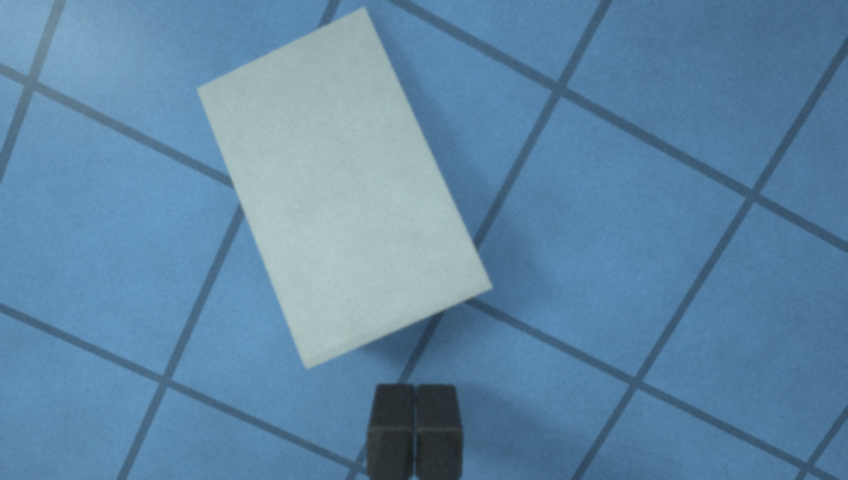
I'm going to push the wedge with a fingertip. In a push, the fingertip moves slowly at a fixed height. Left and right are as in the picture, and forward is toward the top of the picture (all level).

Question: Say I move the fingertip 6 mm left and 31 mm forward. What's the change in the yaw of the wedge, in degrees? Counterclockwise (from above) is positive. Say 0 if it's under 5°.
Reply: 0

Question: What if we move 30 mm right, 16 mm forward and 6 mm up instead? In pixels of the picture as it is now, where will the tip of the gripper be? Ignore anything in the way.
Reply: [548, 352]

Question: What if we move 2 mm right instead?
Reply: [423, 404]
